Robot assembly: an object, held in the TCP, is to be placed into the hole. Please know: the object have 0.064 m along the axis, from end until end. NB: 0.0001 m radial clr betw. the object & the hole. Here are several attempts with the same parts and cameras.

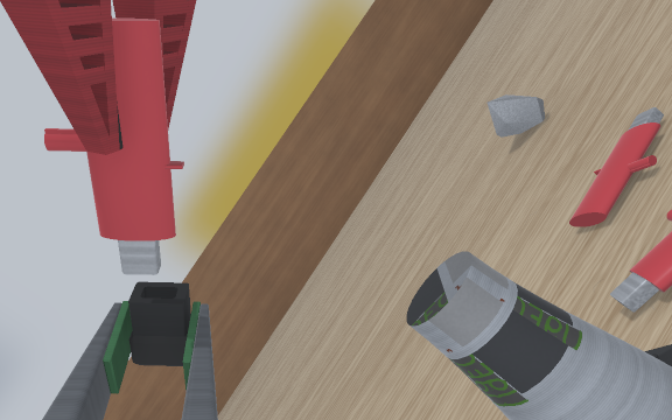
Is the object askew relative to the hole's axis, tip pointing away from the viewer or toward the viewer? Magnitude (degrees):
0°

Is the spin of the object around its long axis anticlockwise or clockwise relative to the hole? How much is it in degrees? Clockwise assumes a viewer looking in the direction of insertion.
Anticlockwise, 1°

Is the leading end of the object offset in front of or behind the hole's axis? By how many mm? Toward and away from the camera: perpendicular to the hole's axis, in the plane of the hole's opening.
In front, 3.4 mm
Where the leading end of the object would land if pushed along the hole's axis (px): [145, 299]

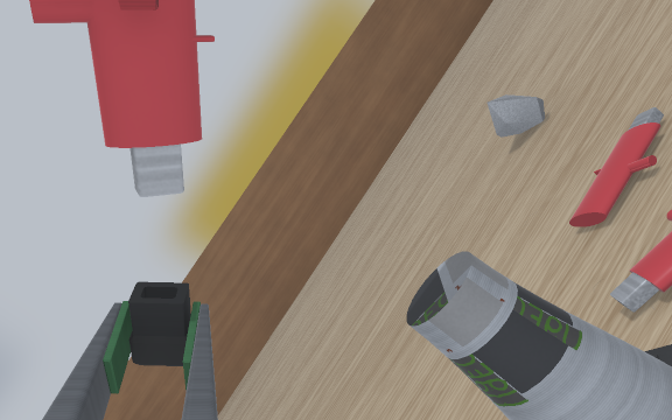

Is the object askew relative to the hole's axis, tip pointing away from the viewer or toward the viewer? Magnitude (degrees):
Toward, 2°

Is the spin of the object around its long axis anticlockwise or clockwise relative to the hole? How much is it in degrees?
Anticlockwise, 21°

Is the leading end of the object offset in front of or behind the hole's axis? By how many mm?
In front, 25.5 mm
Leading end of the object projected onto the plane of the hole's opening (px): [173, 336]

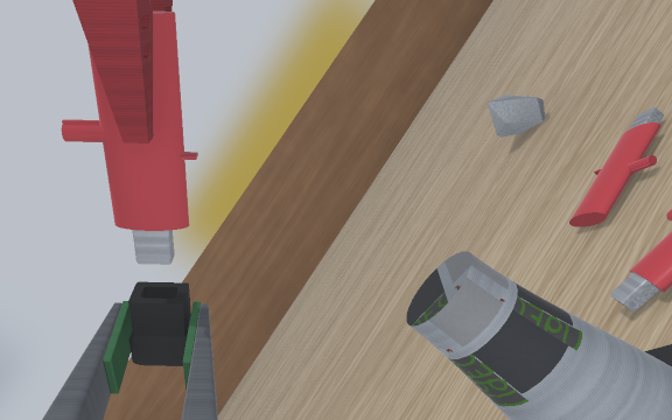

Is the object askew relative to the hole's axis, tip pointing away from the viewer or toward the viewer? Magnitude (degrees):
0°

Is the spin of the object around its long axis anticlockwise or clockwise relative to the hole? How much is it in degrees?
0°

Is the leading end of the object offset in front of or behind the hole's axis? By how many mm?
0.0 mm
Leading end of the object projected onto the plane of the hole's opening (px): [159, 292]

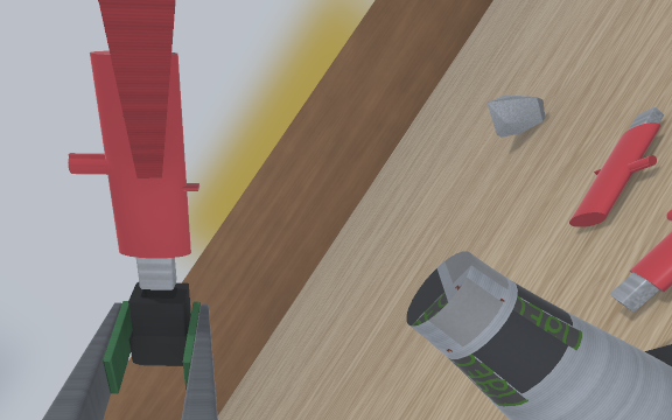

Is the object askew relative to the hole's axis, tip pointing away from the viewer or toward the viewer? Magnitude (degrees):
0°

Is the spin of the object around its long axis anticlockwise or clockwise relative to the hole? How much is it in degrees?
0°

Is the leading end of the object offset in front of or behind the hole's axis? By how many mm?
0.0 mm
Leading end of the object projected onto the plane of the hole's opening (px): [159, 292]

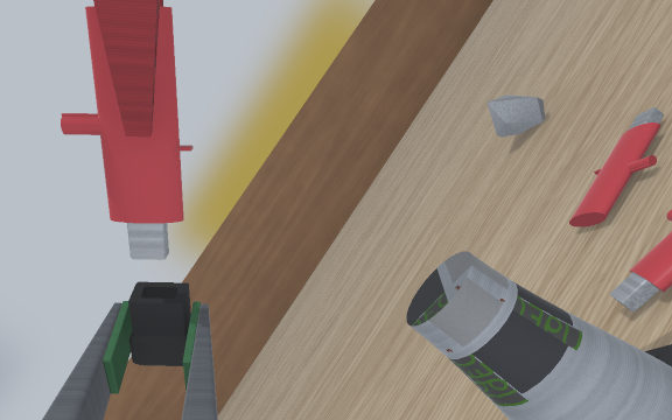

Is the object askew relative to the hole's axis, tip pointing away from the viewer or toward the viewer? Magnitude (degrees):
Toward, 8°

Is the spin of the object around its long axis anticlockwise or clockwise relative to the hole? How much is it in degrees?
Clockwise, 1°

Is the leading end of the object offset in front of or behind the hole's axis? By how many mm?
Behind, 0.4 mm
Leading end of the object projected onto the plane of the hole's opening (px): [154, 292]

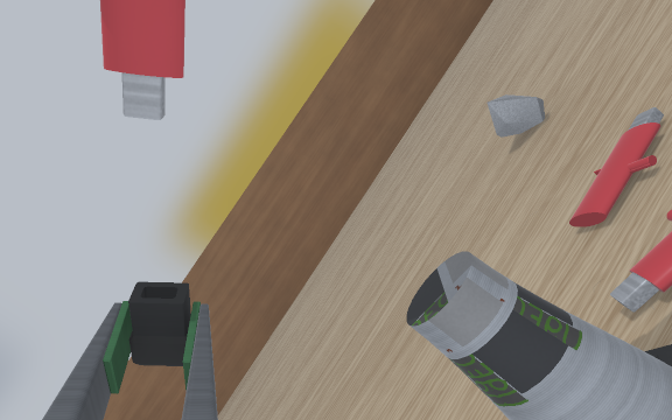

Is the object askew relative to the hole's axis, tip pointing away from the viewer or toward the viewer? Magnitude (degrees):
0°

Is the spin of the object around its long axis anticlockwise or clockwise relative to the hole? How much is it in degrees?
Clockwise, 1°

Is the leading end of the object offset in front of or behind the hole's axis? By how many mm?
Behind, 13.0 mm
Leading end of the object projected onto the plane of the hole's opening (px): [160, 273]

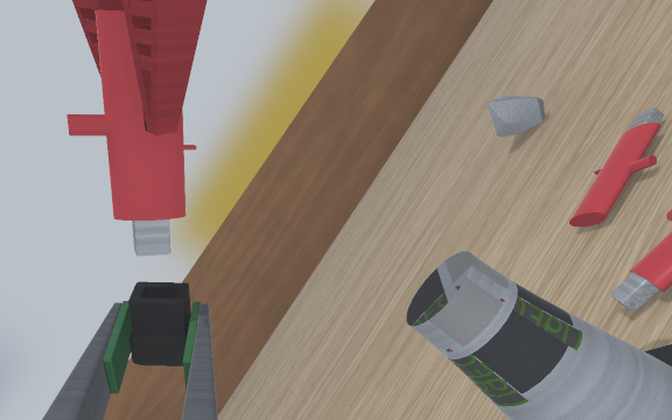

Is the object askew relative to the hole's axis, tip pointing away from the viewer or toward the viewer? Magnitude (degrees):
Toward, 8°

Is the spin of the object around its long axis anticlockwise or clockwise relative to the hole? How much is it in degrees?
Anticlockwise, 19°

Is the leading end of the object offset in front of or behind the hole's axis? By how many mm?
Behind, 6.5 mm
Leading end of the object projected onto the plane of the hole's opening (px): [155, 282]

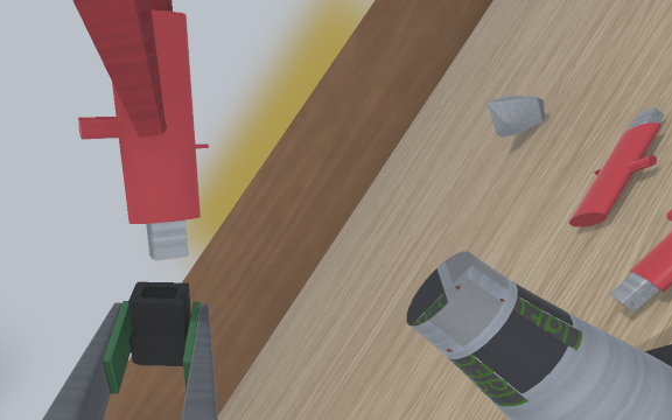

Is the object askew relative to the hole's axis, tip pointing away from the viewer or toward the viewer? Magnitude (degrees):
Toward, 13°

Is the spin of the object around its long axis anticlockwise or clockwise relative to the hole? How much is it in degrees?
Anticlockwise, 26°

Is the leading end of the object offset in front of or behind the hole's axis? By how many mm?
Behind, 0.3 mm
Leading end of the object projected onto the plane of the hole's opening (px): [172, 290]
